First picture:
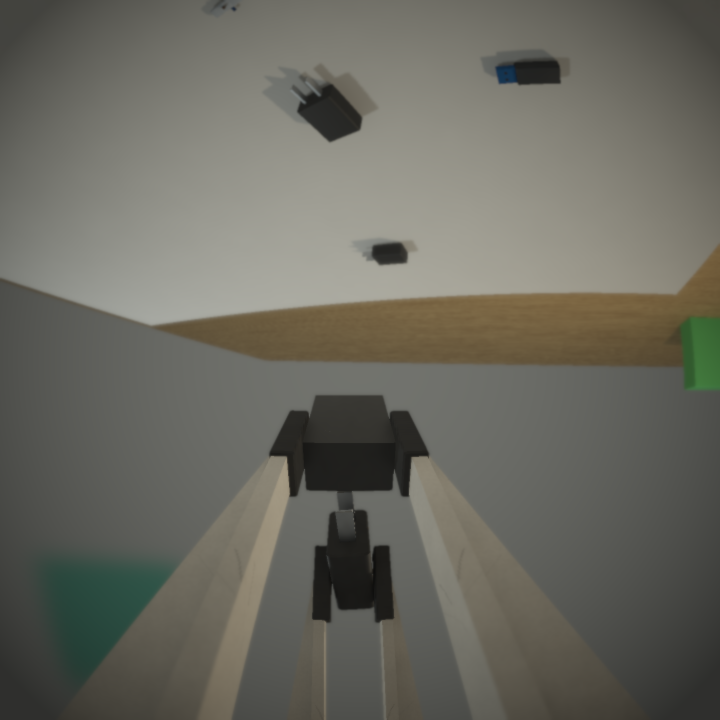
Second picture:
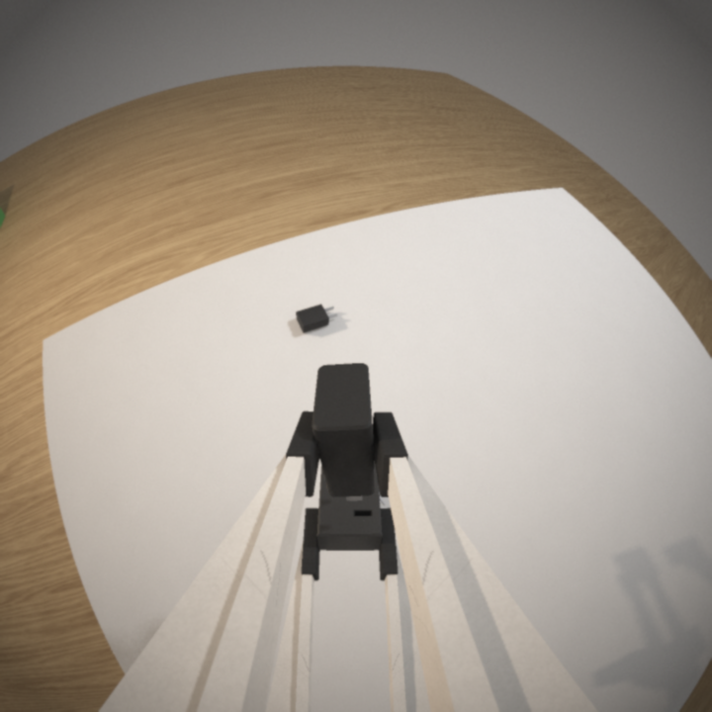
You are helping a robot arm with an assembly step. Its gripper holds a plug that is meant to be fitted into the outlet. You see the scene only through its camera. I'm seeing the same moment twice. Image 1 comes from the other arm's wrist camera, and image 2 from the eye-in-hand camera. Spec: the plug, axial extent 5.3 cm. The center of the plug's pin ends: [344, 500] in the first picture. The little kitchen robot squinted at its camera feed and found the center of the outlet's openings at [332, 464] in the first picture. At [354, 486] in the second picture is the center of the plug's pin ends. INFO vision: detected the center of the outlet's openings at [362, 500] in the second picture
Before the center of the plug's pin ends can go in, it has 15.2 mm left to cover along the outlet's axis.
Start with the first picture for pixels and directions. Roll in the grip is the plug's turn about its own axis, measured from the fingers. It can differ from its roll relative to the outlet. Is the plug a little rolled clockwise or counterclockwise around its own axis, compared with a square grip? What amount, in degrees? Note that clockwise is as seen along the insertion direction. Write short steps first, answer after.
Across its tip, its midline runs from [335, 500] to [352, 499]
Square in the fingers, that would run from [335, 500] to [352, 499]
So it's rolled about 0°
=> 0°
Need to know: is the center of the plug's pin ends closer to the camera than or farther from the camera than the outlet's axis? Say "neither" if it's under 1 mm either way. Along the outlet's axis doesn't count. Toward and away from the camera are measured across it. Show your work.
The first picture: tip at [344, 500], outlet at [332, 464]
The second picture: tip at [354, 486], outlet at [362, 500]
Let g be the gap along the axis, d the offset away from the first picture's camera, and s the offset to the right in the first picture
s ≈ 3.9 mm
In the first picture it looks 13.9 mm out along the axis: 0.85 g - 0.52 d + 0.01 s = 13.9
In the second picture it looks 5.8 mm out along the axis: 0.49 g + 0.87 d - 0.05 s = 5.8
Solving: g = 15.3 mm, d = -1.7 mm
=> closer
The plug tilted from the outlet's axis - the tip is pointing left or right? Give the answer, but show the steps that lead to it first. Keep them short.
Tip at [344, 500]
50 mm back along its center line: [355, 582]
If it were straight, that would be at [345, 582]
The difference has a component of 9.3 px right
At about 2.2 px/mm, that's 9.3 / 2.2 = 4.2 mm
Its tail end leans asin(4.2 / 50) = 5° that way, so its tip points left
=> left
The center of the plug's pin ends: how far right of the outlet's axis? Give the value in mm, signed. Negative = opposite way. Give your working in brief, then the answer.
Tip at [344, 500], outlet at [332, 464]
Gap along the axis ≈ 15.2 mm
Pushed straight in, it lands at [343, 466]
Its miss has a component of 11.0 px right
Scale that way ≈ 2.79 px/mm
Offset = 11.0 / 2.79 = 3.9 mm
=> 3.9
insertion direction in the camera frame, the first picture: [0.01, -0.97, -0.25]
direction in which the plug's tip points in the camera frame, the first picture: [-0.07, -0.97, -0.24]
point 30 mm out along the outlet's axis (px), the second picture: [365, 462]
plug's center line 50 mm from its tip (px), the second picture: [343, 400]
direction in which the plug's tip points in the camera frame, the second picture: [0.06, 0.80, 0.60]
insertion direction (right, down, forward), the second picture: [-0.02, 0.81, 0.59]
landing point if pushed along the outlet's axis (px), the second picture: [353, 503]
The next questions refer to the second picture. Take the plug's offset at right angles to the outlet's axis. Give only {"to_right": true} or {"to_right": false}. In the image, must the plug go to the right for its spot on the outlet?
{"to_right": true}
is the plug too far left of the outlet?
yes
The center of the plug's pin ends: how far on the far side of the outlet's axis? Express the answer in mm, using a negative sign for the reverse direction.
-1.9
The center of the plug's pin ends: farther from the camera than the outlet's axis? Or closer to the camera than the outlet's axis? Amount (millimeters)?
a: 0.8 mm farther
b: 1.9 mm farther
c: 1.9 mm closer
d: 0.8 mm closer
c
